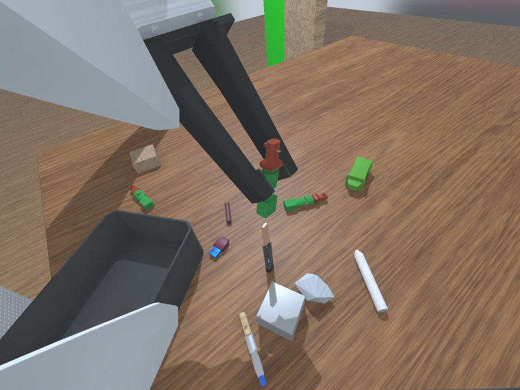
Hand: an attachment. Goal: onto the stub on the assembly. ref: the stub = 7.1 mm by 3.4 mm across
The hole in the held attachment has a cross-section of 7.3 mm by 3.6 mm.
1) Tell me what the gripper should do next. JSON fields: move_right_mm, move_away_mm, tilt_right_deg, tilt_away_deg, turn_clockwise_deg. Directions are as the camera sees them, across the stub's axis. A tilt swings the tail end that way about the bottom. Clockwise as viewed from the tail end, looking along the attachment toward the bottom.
{"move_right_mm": -2.6, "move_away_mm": 2.3, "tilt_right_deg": -10, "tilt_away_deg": -11, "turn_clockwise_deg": -3}
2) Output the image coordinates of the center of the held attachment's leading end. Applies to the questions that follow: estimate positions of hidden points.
(265, 212)
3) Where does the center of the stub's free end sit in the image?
(264, 224)
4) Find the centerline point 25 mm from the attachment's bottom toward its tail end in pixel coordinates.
(268, 188)
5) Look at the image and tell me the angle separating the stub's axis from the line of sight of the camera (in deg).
35.9 degrees
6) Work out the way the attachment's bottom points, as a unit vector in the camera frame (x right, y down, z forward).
[-0.07, 0.81, 0.58]
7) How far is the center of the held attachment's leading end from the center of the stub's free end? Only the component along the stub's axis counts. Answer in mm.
21.5 mm
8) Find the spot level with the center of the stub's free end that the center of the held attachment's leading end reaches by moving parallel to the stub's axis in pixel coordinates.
(267, 226)
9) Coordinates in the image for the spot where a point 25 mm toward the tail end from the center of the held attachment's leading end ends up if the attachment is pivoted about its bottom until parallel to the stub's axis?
(263, 192)
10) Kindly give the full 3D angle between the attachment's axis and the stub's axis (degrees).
14.5 degrees
